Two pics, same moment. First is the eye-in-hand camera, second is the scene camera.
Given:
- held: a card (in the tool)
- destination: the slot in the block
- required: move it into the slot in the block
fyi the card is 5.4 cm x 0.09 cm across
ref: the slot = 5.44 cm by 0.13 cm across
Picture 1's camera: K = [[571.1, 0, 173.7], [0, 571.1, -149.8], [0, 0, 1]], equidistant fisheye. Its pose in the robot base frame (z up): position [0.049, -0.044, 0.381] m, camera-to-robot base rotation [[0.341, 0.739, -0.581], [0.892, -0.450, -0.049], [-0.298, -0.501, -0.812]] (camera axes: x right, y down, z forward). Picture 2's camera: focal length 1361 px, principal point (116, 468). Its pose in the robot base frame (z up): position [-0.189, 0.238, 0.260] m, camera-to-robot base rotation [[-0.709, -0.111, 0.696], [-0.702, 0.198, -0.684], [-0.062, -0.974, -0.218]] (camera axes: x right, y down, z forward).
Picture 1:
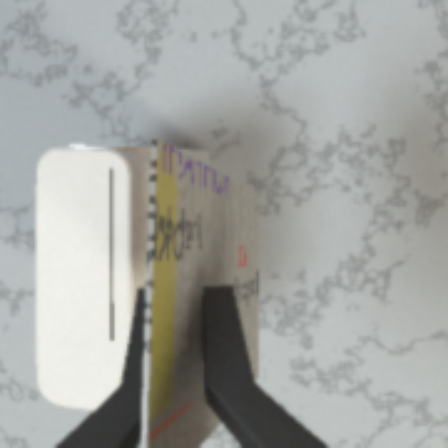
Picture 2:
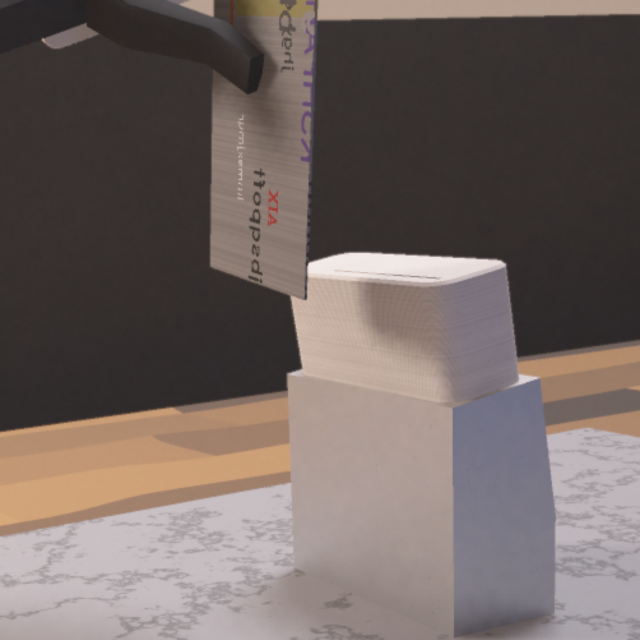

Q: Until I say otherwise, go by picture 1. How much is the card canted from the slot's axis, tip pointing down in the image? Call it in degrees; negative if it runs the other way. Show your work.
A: Tip at (257, 285)
50 mm back along its center line: (213, 304)
If it were straight, that would be at (252, 337)
The difference has a component of 31.6 px up in the image
At about 4.77 px/mm, that's 31.6 / 4.77 = 6.6 mm
Its back end leans asin(6.6 / 50) = 8° that way, so its tip points down in the image
Answer: 8
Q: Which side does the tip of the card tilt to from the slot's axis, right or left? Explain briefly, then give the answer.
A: Tip at (257, 285)
50 mm back along its center line: (213, 304)
If it were straight, that would be at (252, 337)
The difference has a component of 39.4 px left
At about 5.54 px/mm, that's 39.4 / 5.54 = 7.1 mm
Its back end leans asin(7.1 / 50) = 8° that way, so its tip points right
Answer: right
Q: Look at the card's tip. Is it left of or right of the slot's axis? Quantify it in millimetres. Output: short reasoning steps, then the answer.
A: Tip at (257, 285), slot at (111, 256)
Gap along the axis ≈ 7.0 mm
Pushed straight in, it lands at (257, 280)
Its miss has a component of 147.2 px right
Scale that way ≈ 3.6 px/mm
Offset = 147.2 / 3.6 = 40.9 mm
Answer: right, 40.9 mm
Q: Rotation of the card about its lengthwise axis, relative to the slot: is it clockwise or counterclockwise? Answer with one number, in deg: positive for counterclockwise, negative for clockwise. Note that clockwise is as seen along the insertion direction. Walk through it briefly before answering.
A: Across its tip, its midline runs from (256, 196) to (256, 372)
Matched to the slot, that would run from (255, 196) to (257, 372)
So it's rolled about 0°
Answer: 0
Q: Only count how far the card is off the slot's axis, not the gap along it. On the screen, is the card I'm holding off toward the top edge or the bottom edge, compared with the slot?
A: bottom
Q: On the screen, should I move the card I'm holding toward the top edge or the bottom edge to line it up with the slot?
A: top
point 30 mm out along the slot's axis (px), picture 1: (78, 272)
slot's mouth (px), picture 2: (384, 274)
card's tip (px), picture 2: (255, 282)
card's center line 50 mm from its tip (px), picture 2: (260, 110)
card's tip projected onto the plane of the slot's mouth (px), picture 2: (259, 305)
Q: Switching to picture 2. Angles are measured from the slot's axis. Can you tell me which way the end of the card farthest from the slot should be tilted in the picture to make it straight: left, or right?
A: Left
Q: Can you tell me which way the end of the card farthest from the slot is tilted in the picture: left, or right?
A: Right
